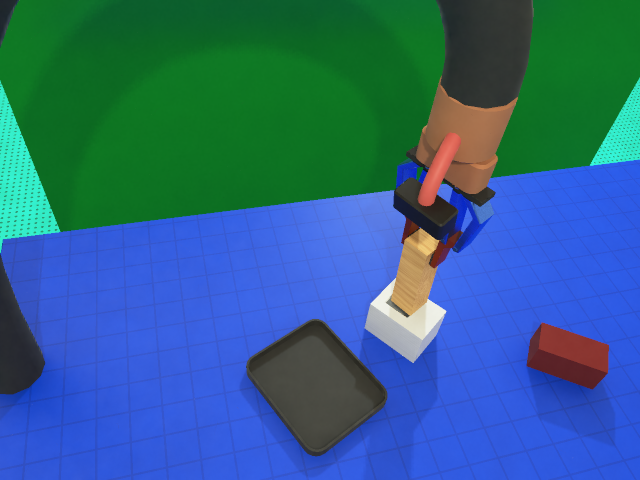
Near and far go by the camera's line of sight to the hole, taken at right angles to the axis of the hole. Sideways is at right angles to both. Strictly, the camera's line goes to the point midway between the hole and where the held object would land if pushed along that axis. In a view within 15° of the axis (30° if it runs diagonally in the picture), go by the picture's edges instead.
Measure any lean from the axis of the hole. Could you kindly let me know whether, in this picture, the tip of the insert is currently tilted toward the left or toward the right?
The tip is tilted toward the right.
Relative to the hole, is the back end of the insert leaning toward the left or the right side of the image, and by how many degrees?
Toward the left side, 2 degrees
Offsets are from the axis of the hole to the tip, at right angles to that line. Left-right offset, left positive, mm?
-5.4 mm
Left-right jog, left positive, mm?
5.4 mm
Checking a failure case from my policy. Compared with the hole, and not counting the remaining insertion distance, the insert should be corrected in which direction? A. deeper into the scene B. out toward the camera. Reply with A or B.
B
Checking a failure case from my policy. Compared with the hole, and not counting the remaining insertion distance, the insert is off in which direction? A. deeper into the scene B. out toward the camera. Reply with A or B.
A
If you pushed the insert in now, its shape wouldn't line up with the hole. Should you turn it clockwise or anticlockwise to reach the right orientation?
Turn it anticlockwise.
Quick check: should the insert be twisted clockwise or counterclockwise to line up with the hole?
counterclockwise
